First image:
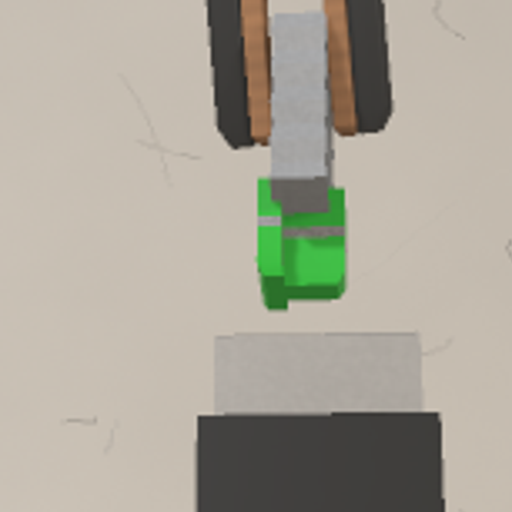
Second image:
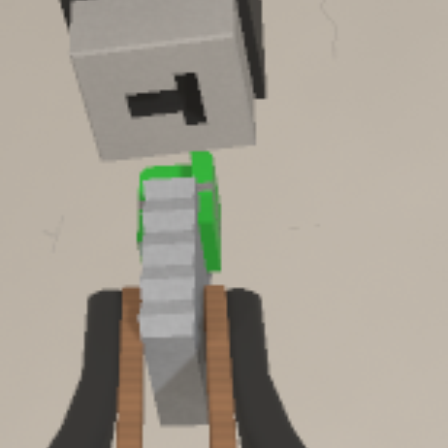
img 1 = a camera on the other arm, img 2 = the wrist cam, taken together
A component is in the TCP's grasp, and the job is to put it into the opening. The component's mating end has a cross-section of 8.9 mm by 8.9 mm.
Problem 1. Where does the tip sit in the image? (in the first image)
(302, 293)
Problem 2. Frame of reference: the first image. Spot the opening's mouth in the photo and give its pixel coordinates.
(317, 378)
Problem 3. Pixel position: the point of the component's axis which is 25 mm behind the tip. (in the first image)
(303, 94)
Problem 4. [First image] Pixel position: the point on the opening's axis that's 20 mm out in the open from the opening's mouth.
(315, 210)
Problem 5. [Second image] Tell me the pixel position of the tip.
(179, 174)
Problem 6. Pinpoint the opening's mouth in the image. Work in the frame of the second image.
(164, 102)
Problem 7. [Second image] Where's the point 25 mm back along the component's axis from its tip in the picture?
(176, 346)
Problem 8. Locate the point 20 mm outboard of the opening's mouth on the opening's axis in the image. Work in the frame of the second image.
(164, 228)
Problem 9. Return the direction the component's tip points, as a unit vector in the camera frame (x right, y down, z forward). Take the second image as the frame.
[0.08, -0.72, 0.69]
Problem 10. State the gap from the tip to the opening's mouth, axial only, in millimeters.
11 mm
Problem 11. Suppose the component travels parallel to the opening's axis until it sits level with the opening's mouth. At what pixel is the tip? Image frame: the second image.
(178, 108)
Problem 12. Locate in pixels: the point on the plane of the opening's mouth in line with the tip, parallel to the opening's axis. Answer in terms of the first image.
(303, 384)
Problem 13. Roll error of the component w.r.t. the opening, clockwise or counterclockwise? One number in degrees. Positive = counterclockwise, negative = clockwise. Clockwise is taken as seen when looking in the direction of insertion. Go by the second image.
-2.6
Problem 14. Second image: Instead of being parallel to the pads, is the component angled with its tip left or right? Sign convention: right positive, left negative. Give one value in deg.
+1.3
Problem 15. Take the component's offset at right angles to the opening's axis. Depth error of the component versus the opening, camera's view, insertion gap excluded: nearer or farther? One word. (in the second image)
farther
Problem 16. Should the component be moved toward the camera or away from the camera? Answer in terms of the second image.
toward the camera
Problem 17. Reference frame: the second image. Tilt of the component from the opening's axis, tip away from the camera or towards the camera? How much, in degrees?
away, 0.3 degrees
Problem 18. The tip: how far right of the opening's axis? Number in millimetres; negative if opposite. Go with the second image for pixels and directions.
+2
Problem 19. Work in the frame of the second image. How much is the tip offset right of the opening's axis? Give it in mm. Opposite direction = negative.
+2
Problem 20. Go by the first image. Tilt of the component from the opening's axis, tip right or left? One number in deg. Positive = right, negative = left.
-0.9
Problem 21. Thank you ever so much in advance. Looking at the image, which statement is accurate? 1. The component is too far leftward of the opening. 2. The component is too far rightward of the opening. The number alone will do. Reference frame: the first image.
1
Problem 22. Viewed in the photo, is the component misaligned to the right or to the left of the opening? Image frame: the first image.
Left
